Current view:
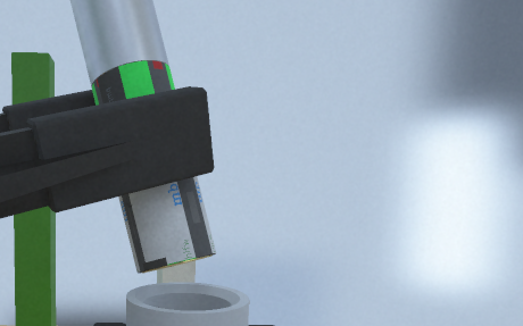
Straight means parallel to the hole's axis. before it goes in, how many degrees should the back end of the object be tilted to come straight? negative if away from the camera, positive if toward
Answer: +12°
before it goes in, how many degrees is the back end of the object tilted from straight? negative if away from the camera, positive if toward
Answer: -12°
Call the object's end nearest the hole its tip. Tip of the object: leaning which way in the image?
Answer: Right
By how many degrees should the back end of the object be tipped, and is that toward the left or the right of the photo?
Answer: 15°, toward the right.
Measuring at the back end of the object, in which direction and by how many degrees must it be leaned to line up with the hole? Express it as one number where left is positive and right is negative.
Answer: -15°
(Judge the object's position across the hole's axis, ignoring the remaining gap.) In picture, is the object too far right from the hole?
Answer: No
